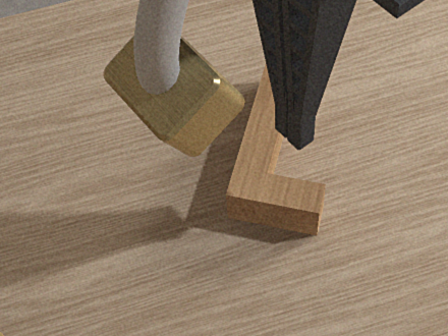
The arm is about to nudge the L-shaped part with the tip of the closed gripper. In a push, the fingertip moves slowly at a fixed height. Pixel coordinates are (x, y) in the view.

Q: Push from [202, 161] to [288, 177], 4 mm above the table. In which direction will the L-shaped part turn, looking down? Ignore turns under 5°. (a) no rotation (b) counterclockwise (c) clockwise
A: b

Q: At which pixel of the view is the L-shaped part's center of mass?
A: [270, 152]

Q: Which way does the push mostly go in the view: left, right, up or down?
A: right
